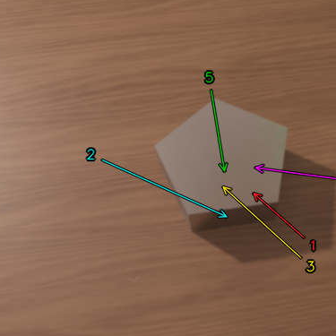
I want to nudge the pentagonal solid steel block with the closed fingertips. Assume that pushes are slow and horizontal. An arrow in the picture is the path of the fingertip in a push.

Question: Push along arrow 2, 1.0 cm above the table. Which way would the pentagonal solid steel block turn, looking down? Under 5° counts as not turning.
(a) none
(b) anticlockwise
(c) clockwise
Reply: b
